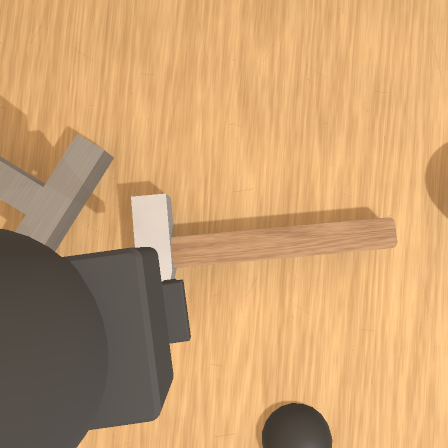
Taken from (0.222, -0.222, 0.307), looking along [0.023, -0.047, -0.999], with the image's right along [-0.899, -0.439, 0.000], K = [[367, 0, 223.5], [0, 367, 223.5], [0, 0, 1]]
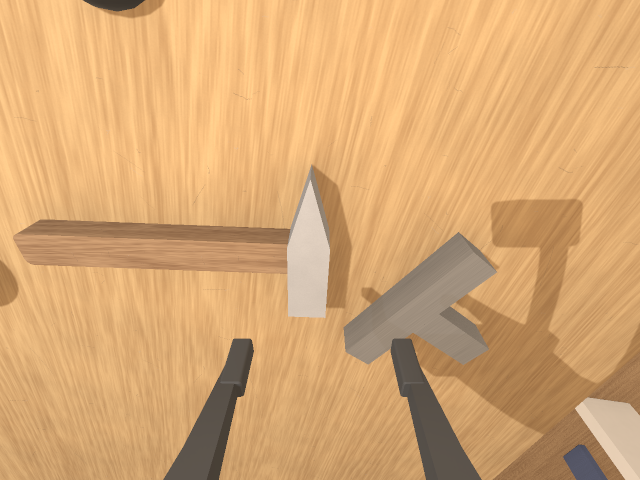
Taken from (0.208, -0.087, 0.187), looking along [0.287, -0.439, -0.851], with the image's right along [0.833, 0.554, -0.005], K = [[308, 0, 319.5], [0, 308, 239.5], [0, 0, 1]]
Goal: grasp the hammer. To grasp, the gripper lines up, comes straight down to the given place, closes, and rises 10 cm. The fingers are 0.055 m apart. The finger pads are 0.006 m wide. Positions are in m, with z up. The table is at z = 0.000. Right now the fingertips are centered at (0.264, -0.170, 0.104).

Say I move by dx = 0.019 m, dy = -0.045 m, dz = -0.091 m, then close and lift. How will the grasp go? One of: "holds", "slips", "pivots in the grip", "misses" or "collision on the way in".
holds

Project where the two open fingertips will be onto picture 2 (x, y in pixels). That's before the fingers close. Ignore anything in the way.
(271, 288) and (346, 288)
